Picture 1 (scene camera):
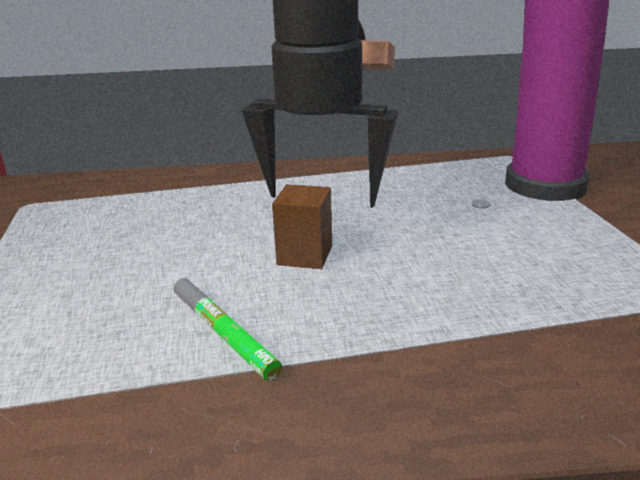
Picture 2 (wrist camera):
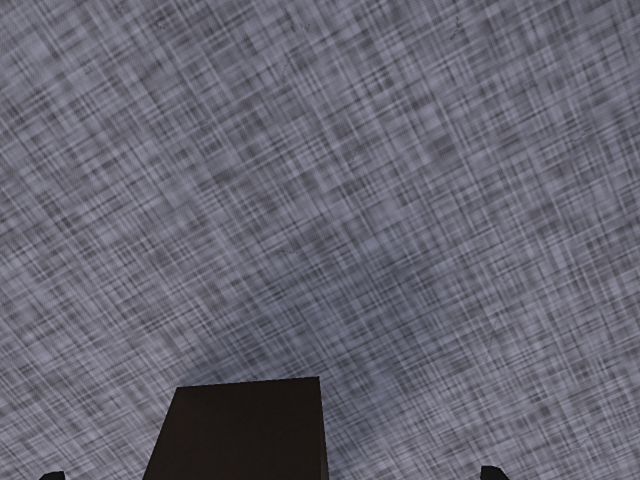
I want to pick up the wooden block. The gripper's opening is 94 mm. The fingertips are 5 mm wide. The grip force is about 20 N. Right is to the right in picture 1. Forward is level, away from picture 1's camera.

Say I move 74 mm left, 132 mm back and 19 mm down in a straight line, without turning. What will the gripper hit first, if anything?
Nothing
